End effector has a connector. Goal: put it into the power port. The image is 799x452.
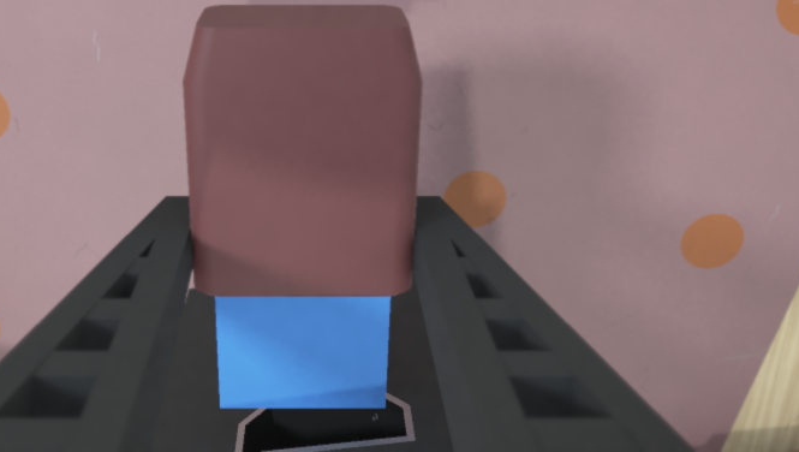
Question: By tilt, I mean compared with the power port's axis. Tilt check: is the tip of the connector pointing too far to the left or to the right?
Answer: left

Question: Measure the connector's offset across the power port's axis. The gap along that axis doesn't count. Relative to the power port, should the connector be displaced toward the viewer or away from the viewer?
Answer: Toward the viewer

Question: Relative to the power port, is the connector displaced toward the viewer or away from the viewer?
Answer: Away from the viewer

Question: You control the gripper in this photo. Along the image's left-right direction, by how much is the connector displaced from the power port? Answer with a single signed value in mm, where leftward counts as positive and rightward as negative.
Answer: +2 mm
